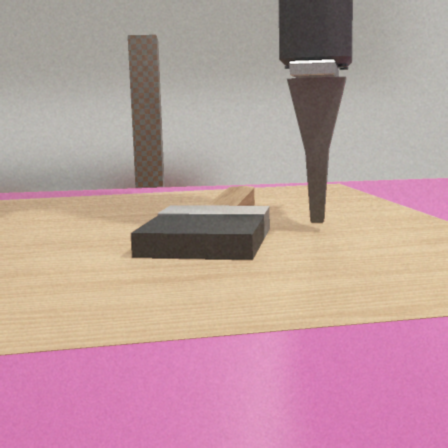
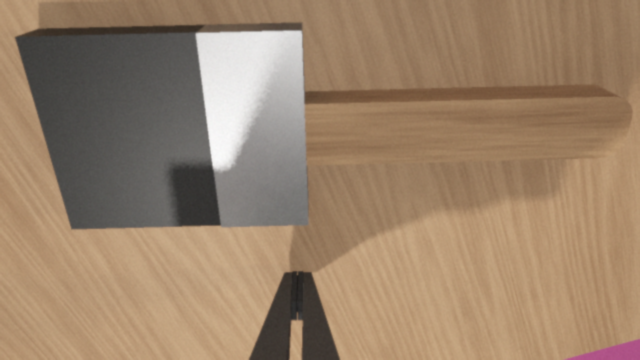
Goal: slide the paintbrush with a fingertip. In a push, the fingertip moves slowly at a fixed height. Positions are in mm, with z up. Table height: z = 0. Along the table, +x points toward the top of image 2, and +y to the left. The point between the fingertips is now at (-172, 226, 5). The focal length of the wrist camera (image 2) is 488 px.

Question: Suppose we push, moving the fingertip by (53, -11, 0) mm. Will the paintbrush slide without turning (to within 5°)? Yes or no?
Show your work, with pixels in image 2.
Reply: The push goes from (298, 278) to (333, 132).
In image 2, it goes mostly up.
The center of mass is at (276, 129).
The push's line passes right of the center of mass.
Pushing up, right of the center of mass, turns it counterclockwise.
Answer: No
